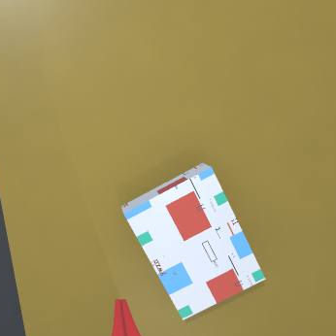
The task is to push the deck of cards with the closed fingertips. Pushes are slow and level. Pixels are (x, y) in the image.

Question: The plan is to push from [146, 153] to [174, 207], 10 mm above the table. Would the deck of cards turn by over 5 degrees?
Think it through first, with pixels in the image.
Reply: In the image, it goes mostly down.
The center of mass is at [192, 242].
The push's line passes through the center of mass.
Pushing down, through the center of mass, slides it with almost no turn.
Answer: No
